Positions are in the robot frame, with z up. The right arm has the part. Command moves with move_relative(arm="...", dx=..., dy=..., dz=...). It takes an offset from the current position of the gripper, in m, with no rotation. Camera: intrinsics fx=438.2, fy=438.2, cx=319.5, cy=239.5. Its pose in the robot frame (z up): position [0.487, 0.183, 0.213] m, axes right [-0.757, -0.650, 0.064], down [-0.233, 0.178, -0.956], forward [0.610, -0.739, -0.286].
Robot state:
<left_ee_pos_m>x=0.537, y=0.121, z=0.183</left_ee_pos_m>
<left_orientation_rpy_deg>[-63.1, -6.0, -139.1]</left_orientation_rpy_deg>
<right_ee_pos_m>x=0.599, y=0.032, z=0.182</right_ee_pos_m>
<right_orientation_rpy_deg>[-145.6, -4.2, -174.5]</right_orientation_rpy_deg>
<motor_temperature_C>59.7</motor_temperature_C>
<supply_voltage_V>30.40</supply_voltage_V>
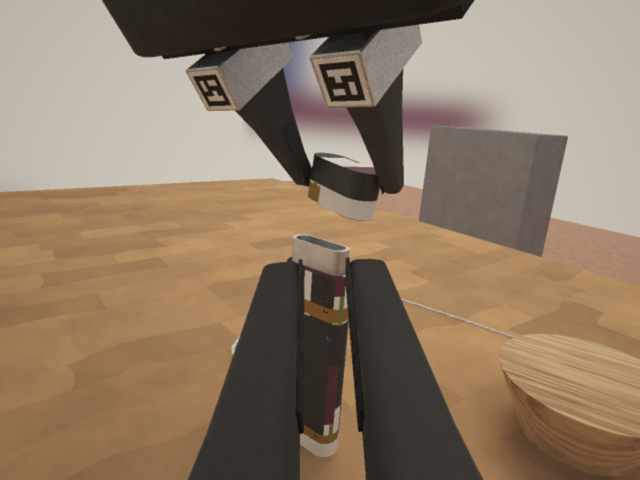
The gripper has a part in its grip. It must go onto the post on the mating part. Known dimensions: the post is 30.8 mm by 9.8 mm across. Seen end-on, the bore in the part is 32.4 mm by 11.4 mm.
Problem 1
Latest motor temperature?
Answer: 59.7 C
